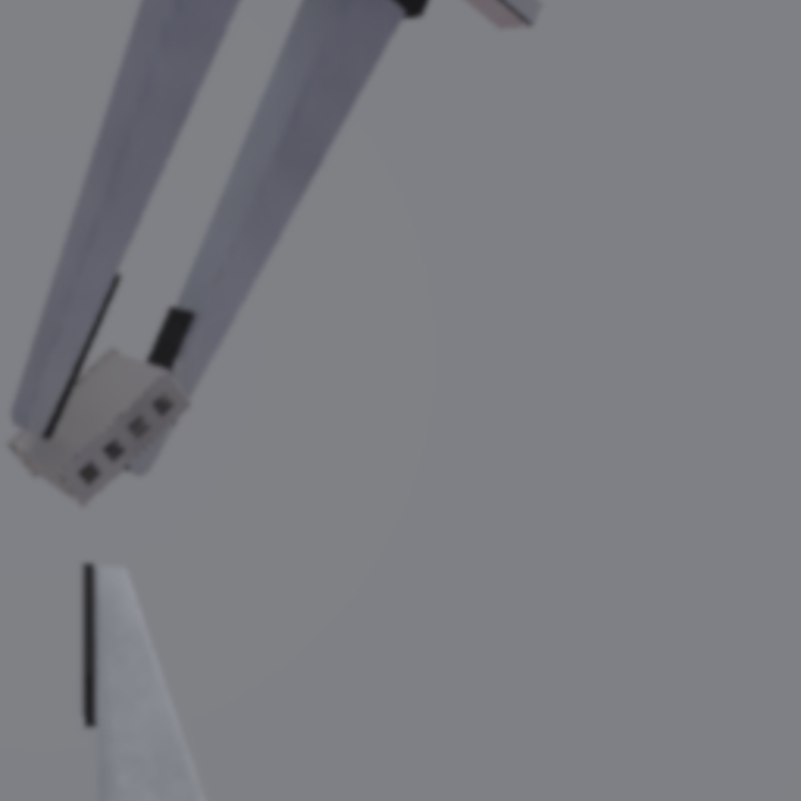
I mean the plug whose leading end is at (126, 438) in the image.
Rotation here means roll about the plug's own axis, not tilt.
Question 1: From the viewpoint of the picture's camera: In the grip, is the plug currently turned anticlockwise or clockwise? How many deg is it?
26.0 deg clockwise
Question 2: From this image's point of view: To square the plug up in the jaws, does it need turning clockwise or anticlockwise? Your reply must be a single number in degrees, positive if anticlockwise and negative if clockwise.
+26.0
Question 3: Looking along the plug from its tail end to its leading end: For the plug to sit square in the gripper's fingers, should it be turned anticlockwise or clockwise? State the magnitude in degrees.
26.0 deg clockwise
